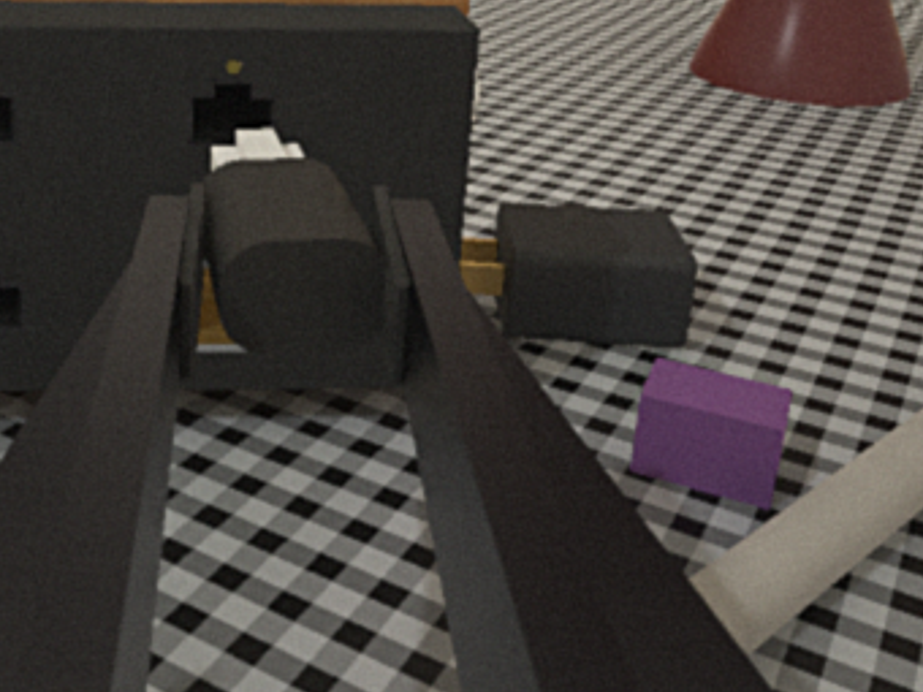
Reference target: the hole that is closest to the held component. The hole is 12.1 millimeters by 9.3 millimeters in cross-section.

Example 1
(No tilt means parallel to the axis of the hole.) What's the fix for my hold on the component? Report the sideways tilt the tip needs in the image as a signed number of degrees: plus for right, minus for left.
3.9°
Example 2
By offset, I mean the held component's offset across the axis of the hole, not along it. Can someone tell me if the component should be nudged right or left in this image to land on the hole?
It should be nudged left.
